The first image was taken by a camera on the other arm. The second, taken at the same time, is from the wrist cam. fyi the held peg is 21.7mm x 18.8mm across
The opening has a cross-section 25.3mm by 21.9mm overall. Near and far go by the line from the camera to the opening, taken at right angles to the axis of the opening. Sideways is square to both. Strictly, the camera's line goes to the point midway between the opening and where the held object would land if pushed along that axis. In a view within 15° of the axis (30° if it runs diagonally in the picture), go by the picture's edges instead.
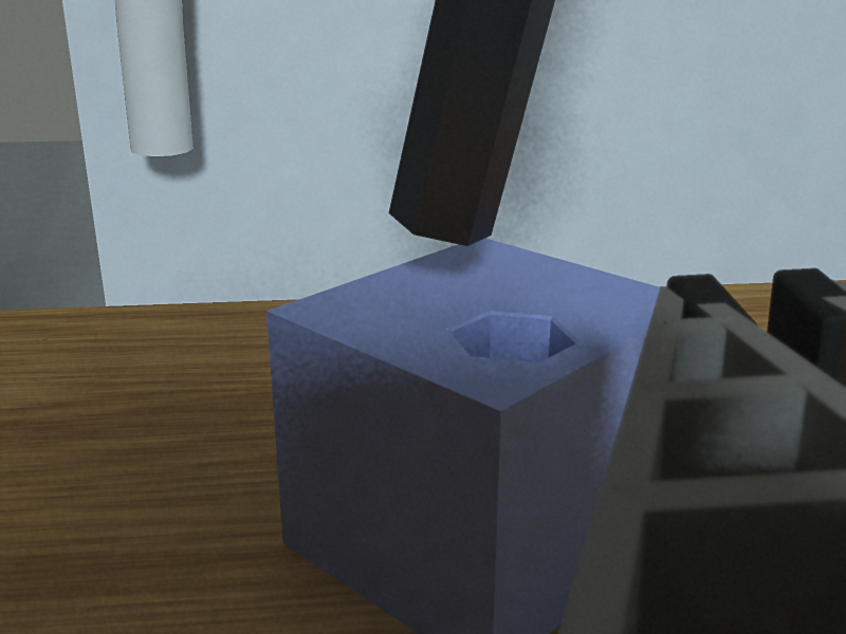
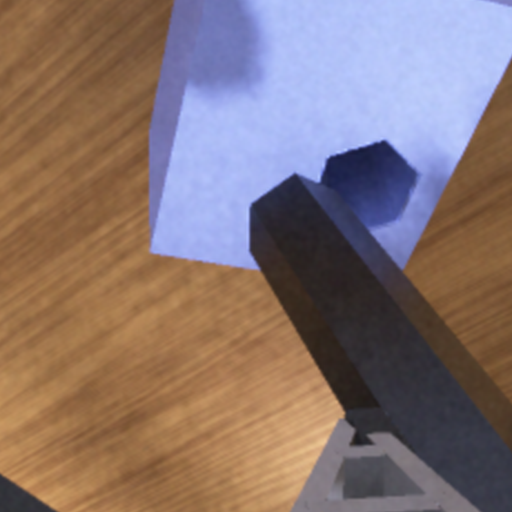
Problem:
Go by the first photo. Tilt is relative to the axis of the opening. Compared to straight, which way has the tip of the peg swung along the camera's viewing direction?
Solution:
Away from the camera
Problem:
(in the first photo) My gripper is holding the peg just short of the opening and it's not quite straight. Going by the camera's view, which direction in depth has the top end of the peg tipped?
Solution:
Toward the camera
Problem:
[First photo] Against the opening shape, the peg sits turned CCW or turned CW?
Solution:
CCW
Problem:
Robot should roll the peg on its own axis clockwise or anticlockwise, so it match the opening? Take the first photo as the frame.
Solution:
clockwise
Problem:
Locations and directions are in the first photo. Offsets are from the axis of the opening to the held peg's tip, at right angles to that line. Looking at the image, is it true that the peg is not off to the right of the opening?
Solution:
Yes
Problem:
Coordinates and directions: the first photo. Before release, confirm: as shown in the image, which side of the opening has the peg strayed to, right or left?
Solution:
Left
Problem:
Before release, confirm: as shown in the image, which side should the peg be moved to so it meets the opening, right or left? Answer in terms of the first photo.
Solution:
Right
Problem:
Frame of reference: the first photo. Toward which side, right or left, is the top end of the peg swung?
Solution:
right
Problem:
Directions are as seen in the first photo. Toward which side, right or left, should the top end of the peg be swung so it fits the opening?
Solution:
left
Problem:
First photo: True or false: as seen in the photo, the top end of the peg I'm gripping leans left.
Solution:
False
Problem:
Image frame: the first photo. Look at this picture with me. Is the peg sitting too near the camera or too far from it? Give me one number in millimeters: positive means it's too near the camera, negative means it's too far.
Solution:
-13 mm
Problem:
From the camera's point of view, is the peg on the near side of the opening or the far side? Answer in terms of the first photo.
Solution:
The far side.
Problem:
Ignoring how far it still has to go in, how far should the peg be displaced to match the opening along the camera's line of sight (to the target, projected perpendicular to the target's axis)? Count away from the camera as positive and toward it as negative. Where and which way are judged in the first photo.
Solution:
-13 mm
